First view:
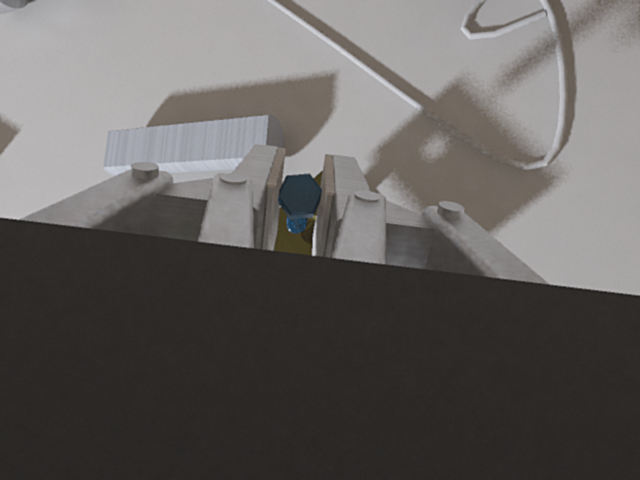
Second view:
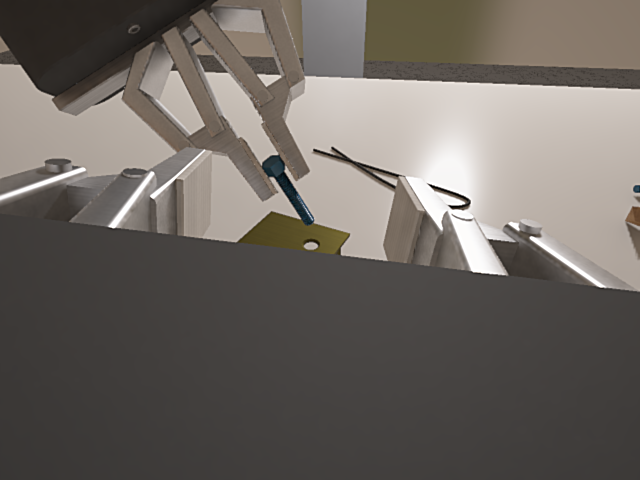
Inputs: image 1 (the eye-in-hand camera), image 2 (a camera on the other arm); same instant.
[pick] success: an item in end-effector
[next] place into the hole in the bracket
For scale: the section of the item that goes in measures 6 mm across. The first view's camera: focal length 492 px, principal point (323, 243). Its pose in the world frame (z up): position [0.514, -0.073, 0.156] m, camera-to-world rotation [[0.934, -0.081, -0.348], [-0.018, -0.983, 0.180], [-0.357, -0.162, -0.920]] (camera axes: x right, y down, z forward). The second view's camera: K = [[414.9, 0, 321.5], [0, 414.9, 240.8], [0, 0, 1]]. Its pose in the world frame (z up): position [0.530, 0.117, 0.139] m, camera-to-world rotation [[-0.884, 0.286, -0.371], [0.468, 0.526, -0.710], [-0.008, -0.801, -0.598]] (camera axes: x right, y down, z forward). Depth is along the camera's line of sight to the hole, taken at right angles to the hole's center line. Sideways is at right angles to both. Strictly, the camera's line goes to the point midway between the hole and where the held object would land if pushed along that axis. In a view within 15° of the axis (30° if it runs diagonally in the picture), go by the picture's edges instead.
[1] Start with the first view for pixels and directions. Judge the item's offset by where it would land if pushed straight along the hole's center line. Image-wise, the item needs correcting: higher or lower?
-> Higher
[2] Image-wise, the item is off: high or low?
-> Low
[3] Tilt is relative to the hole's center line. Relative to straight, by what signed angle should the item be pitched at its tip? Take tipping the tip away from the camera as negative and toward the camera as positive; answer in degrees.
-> +24°
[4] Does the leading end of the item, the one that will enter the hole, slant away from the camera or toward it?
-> away
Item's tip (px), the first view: (296, 224)
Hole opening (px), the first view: (313, 229)
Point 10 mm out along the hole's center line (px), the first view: (301, 223)
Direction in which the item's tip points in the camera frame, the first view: [-0.08, 0.13, 0.99]
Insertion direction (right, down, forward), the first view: [0.36, 0.16, 0.92]
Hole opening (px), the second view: (310, 244)
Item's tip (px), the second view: (309, 221)
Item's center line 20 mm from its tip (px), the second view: (291, 193)
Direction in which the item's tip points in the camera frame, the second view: [0.41, 0.63, 0.66]
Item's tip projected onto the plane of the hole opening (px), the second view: (310, 243)
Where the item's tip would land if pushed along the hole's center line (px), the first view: (313, 232)
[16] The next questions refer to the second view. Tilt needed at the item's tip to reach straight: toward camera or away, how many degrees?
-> Toward, 9°
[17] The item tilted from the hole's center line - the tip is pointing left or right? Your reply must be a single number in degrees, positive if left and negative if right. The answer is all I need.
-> -24
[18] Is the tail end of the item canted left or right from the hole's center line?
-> Left
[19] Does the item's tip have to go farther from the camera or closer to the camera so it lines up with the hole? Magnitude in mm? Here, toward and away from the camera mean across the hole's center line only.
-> 0.8 mm closer
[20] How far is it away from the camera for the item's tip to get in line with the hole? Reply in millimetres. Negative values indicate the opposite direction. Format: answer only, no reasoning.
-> -0.8
